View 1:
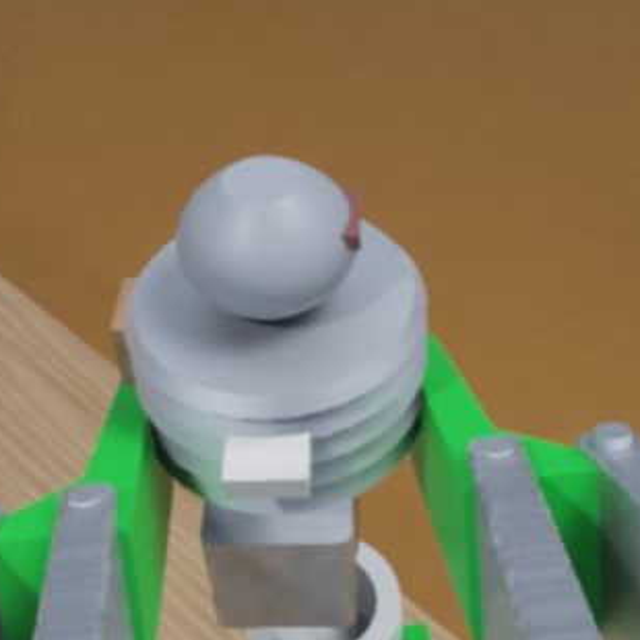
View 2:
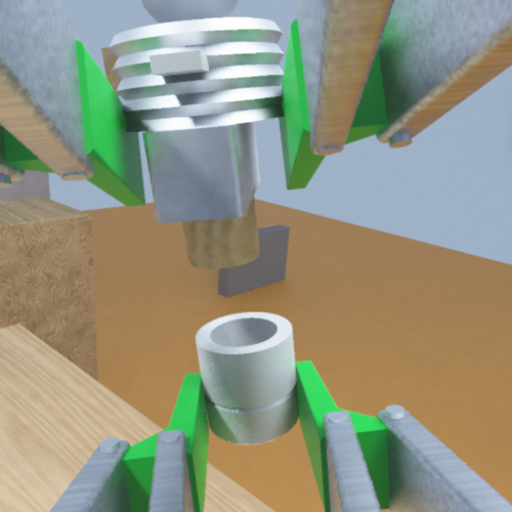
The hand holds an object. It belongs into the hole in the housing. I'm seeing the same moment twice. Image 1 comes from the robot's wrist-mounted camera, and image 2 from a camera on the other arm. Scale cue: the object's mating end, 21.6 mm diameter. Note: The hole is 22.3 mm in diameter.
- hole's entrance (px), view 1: x=322, y=600
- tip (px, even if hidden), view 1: x=300, y=542
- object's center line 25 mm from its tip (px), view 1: x=290, y=452
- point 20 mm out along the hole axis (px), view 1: x=316, y=540
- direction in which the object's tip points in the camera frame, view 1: [0.06, 0.80, 0.60]
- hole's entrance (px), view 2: x=243, y=331
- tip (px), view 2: x=224, y=257
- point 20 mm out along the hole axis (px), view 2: x=236, y=273
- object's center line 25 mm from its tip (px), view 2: x=213, y=173
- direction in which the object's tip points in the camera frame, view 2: [0.09, 0.94, 0.34]
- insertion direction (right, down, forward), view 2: [0.09, 0.94, 0.34]
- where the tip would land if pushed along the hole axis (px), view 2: x=234, y=339
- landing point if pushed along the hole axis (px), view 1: x=309, y=625

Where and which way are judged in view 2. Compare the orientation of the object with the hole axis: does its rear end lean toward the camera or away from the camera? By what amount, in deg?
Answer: 0°

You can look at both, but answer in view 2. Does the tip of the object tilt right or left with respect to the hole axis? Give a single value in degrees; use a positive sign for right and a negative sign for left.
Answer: 0

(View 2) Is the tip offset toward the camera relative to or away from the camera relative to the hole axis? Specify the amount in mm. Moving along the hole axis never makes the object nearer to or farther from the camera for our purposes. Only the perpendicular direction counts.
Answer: 5 mm toward

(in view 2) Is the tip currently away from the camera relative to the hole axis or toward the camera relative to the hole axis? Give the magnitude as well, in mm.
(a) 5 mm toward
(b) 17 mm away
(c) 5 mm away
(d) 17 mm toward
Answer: a
